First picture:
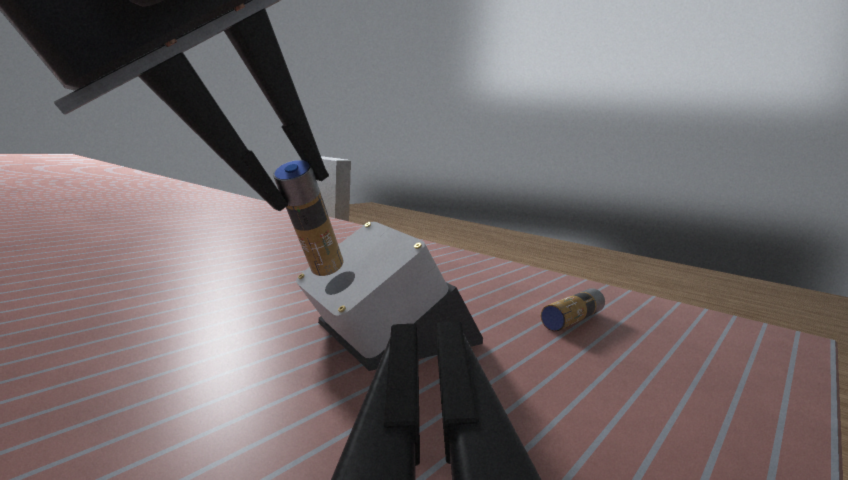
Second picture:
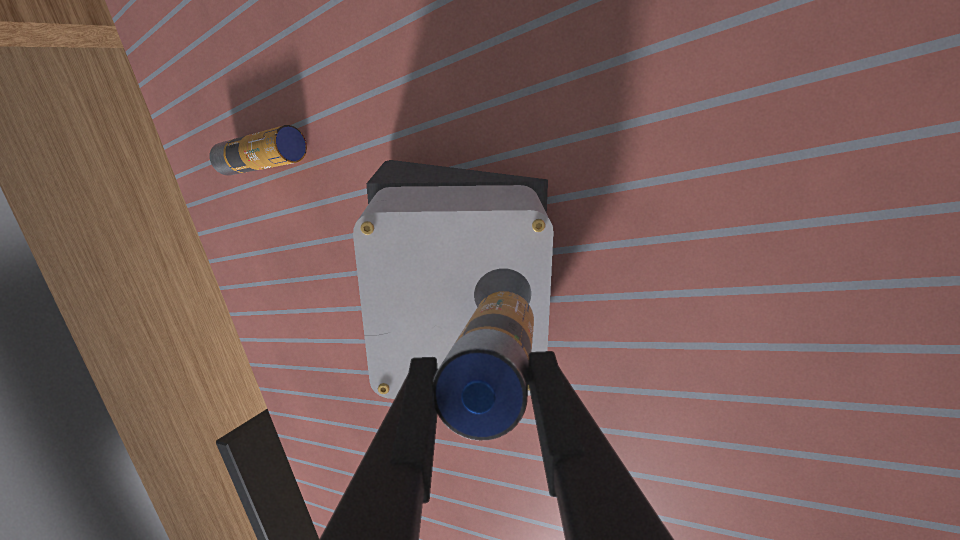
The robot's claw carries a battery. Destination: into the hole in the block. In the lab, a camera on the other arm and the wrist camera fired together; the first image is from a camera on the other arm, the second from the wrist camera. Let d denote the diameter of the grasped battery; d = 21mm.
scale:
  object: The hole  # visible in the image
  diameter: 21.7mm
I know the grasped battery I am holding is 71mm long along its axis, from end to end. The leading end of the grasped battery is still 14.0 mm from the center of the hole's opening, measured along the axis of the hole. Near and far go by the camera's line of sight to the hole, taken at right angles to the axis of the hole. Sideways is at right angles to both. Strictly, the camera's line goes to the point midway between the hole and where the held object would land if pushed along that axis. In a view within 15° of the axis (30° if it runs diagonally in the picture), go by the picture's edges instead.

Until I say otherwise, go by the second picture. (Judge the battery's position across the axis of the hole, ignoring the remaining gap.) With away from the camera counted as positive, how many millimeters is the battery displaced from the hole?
3.2 mm
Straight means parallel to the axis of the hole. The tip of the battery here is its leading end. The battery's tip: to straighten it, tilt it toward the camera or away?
Toward, by 16°.
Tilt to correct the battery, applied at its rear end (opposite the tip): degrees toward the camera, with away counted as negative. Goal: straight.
-16°
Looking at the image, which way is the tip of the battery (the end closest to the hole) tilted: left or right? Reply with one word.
right
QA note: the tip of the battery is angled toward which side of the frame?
Right
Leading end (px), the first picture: x=327, y=264
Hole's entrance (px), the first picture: x=340, y=282
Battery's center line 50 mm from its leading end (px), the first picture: x=303, y=199
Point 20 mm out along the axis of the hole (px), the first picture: x=323, y=259
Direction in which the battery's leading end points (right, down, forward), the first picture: [0.15, 0.76, 0.63]
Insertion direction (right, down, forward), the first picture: [0.41, 0.77, 0.49]
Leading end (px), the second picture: x=504, y=320
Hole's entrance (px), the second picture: x=502, y=294
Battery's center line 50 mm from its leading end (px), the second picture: x=488, y=365
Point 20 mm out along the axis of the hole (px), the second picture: x=506, y=320
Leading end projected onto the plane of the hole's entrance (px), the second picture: x=501, y=302
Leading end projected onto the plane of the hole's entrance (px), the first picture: x=338, y=281
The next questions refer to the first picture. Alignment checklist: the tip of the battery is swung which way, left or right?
left
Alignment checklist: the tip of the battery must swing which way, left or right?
right
